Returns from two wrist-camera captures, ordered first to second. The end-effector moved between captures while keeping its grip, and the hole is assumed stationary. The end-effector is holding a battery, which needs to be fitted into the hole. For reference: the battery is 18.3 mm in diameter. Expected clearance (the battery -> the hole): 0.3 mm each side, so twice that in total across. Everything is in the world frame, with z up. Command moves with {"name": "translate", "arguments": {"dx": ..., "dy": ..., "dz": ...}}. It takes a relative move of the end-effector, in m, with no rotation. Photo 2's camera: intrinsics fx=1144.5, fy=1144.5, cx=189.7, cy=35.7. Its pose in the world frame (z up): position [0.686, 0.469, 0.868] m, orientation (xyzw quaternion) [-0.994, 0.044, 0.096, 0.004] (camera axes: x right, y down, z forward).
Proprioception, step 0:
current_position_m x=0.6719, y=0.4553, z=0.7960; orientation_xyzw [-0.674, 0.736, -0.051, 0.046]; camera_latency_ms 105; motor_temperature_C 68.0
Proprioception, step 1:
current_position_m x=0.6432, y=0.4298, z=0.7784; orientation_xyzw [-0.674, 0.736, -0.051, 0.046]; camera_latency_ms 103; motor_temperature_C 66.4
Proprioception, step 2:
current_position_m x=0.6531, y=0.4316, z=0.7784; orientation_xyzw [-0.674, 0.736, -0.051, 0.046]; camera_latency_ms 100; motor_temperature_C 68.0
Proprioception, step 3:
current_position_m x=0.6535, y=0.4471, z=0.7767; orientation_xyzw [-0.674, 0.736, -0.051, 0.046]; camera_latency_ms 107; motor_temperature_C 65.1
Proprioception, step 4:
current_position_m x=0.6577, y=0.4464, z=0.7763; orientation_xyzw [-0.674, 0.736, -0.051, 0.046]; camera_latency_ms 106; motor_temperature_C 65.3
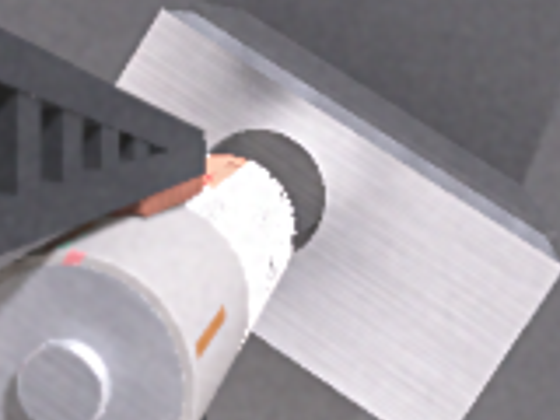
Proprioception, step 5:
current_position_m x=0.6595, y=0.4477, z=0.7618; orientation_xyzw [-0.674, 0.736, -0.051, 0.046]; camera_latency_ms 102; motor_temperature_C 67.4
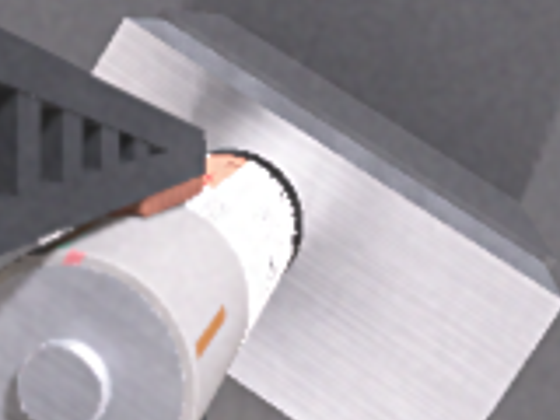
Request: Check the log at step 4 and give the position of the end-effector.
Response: x=0.6577, y=0.4464, z=0.7763
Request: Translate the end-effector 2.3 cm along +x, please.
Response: {"name": "translate", "arguments": {"dx": 0.0230, "dy": 0.0000, "dz": 0.0000}}
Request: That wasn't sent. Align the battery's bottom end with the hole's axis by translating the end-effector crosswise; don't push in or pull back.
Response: {"name": "translate", "arguments": {"dx": 0.0003, "dy": 0.0000, "dz": 0.0000}}
